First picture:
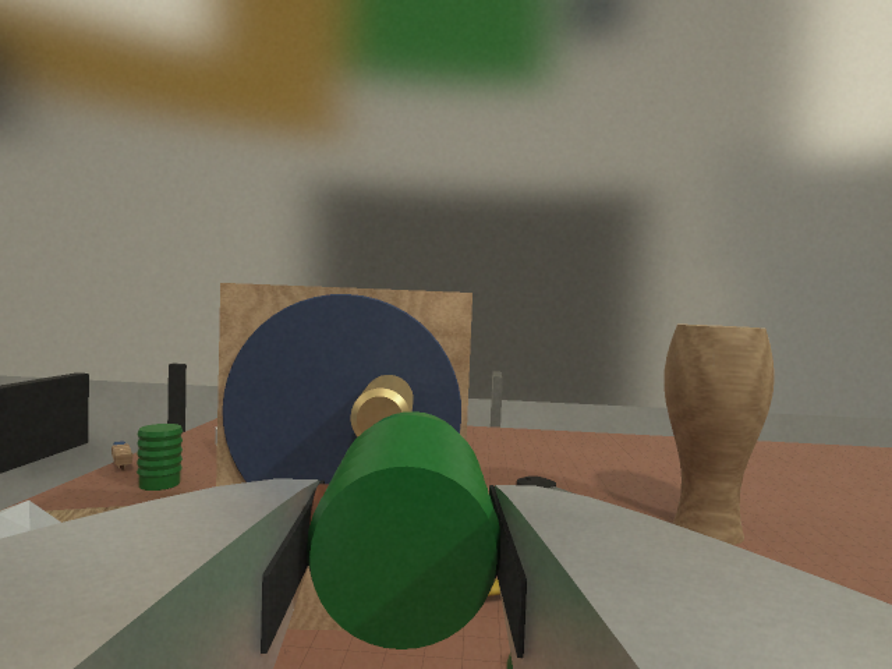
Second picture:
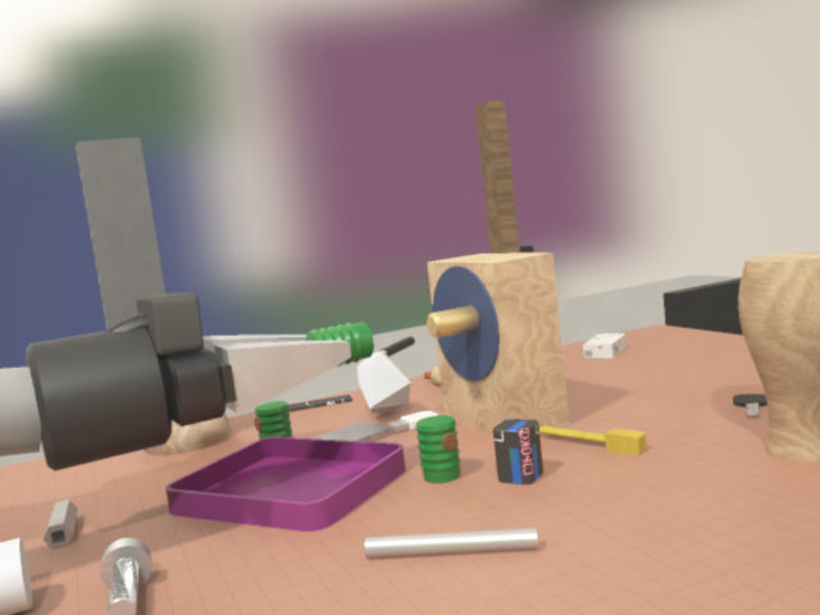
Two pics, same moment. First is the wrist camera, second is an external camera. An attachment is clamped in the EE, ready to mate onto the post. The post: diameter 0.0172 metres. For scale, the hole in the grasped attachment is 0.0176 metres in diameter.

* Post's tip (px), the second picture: (431,326)
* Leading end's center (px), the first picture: (411,471)
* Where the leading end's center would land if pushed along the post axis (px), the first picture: (417,413)
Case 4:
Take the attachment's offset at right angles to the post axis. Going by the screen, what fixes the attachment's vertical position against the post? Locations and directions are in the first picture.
Bring it lower
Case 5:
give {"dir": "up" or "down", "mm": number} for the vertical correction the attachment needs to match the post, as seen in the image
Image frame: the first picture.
{"dir": "down", "mm": 1}
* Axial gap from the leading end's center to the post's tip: 54 mm
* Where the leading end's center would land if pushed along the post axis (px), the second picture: (439,324)
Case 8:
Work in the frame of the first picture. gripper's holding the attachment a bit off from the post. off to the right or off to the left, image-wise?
to the right
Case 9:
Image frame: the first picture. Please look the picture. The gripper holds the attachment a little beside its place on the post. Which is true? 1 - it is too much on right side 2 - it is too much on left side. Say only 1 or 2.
1
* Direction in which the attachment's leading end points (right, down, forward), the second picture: [0.86, -0.17, 0.48]
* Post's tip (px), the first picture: (379,419)
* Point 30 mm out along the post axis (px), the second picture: (392,334)
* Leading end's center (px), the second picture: (365,340)
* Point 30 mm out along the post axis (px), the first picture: (368,446)
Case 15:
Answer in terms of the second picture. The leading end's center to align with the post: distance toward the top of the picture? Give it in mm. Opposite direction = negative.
0
